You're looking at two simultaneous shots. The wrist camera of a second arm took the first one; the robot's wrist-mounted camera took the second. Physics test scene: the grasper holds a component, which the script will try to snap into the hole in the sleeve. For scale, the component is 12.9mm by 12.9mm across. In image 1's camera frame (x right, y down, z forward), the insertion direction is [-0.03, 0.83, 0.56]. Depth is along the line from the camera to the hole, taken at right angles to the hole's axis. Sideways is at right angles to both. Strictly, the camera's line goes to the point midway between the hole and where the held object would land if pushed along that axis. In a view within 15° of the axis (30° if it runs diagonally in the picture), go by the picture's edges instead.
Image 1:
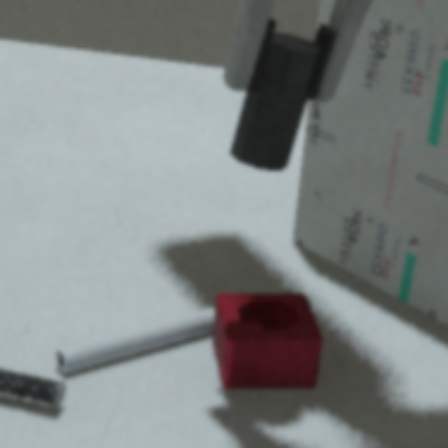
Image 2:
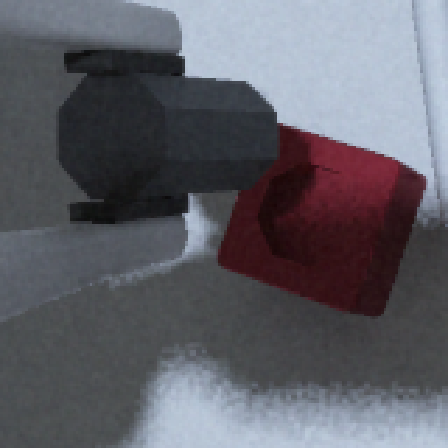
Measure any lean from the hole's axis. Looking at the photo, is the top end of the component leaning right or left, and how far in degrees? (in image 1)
Right, 10°
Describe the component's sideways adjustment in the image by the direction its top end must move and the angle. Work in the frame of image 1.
Left, 10°
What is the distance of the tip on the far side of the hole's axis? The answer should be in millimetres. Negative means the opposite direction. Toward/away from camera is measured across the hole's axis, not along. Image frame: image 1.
2
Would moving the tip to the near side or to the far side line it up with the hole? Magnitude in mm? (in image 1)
2 mm to the near side
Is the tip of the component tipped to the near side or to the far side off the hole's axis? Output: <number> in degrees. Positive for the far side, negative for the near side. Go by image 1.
-3
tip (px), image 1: [258, 159]
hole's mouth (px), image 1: [268, 314]
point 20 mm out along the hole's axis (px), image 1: [276, 241]
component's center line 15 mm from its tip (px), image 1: [277, 95]
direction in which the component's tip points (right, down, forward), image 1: [-0.22, 0.82, 0.53]
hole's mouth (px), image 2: [306, 213]
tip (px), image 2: [229, 136]
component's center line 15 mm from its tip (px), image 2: [168, 136]
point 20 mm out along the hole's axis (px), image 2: [254, 194]
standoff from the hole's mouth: 39 mm
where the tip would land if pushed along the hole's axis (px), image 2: [336, 185]
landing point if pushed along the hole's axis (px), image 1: [244, 308]
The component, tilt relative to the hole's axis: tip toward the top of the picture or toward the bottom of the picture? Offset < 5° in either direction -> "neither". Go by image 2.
up
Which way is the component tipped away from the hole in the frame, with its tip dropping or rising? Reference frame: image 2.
rising
